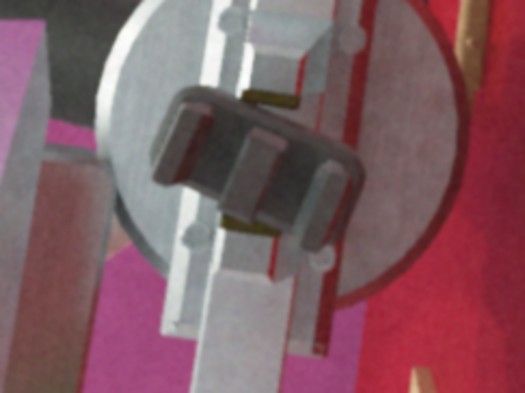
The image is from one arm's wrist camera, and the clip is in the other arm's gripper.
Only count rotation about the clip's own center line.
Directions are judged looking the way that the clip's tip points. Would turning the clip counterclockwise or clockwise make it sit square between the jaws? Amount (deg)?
clockwise, 15.1 deg
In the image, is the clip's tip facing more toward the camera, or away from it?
toward
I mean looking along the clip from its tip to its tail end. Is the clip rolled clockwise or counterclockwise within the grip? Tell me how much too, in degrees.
clockwise, 15.1 deg
